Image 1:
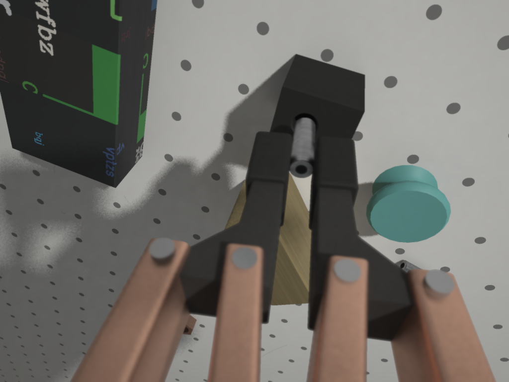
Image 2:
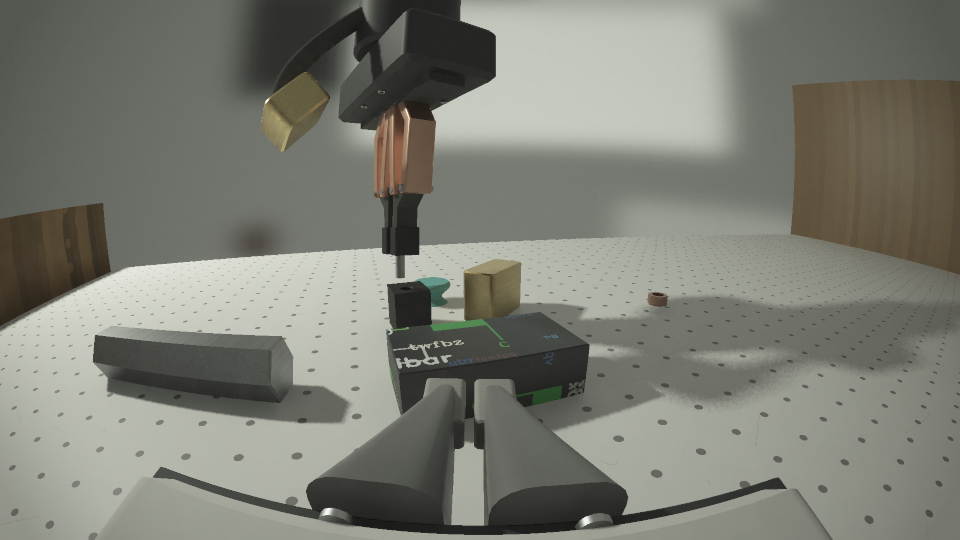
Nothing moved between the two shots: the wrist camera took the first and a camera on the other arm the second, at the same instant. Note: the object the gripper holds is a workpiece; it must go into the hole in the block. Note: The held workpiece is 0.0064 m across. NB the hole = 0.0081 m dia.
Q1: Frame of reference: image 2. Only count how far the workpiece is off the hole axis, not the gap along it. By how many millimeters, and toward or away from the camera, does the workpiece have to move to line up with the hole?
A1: 0.9 mm away from the camera.
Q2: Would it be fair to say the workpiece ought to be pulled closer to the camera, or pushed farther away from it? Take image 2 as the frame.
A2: pushed
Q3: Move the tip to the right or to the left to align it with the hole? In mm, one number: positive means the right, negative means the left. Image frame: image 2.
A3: 3.9
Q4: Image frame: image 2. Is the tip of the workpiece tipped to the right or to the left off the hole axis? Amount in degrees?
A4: 2° left
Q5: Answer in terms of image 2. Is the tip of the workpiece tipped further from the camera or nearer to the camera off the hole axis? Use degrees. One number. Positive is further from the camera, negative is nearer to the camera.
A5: -6
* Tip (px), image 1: (304, 126)
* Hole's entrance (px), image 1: (304, 125)
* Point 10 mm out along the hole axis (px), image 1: (300, 141)
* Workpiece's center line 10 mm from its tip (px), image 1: (303, 146)
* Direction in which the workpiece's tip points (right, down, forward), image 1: [0.14, -0.69, 0.71]
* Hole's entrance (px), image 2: (406, 288)
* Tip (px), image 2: (400, 277)
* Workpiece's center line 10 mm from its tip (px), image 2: (400, 262)
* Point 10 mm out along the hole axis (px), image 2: (406, 273)
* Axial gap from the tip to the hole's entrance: 7.8 mm
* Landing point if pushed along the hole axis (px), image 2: (400, 289)
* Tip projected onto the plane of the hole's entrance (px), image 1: (307, 114)
